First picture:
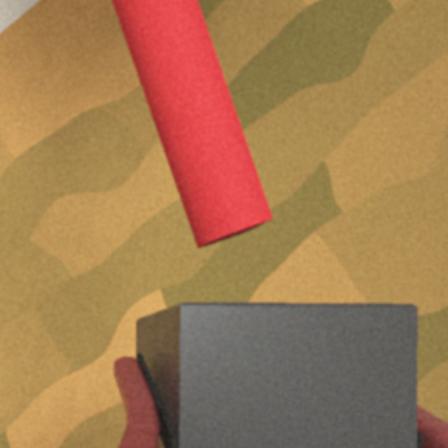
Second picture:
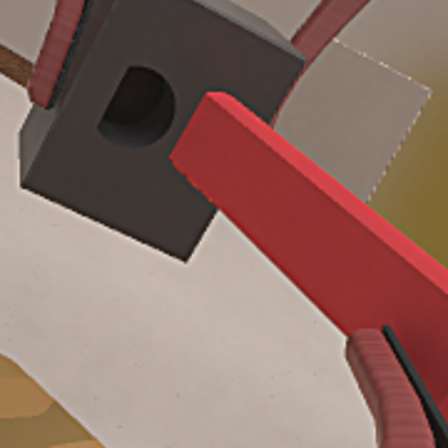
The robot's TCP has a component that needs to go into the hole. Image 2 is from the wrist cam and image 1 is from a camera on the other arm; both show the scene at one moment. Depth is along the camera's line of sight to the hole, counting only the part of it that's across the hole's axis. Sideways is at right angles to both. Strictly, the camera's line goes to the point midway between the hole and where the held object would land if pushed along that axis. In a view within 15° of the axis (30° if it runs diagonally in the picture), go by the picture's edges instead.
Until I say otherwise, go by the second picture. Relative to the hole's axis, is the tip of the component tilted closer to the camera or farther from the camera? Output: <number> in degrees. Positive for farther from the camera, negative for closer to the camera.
-16
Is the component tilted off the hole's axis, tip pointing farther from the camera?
No
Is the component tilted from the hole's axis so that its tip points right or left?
Left
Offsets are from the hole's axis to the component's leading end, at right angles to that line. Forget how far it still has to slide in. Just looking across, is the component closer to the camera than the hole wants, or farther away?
farther away
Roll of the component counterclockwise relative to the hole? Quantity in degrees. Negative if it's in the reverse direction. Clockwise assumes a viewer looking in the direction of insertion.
-1
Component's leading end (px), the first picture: (238, 233)
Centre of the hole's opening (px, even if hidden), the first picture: (284, 312)
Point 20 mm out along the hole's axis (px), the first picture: (285, 207)
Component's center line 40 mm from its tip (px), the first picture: (167, 28)
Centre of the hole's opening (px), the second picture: (133, 108)
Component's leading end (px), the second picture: (206, 134)
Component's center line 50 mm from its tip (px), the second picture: (371, 282)
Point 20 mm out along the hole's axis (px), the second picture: (146, 140)
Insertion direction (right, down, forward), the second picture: [-0.10, -0.45, 0.89]
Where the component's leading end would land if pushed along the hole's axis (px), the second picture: (193, 111)
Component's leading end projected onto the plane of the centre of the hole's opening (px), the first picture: (237, 310)
